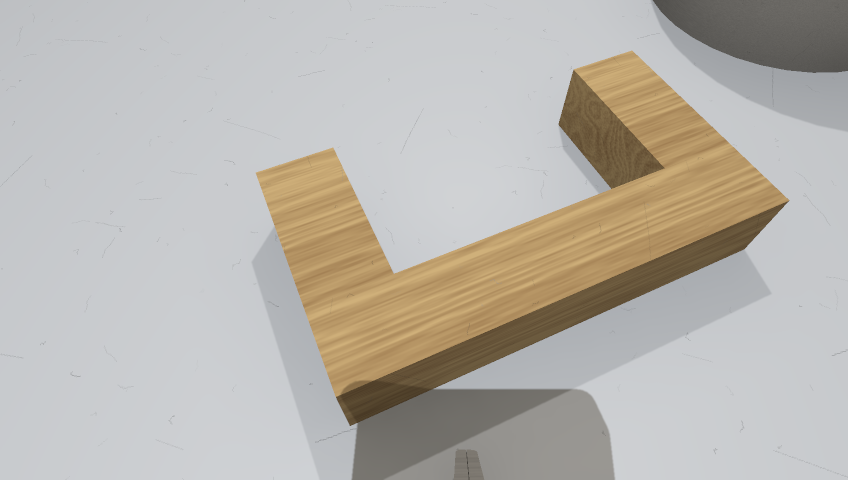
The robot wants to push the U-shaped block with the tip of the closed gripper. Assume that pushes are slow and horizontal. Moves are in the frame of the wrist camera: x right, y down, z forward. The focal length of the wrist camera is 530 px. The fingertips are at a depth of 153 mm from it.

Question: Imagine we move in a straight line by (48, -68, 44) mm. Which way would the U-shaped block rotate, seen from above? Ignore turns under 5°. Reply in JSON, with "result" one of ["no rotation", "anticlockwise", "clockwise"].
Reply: {"result": "anticlockwise"}

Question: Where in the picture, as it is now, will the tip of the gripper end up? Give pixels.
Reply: (585, 227)

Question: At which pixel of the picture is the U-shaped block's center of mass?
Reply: (525, 234)

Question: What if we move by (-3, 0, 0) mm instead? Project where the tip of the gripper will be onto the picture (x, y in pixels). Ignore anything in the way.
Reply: (456, 458)
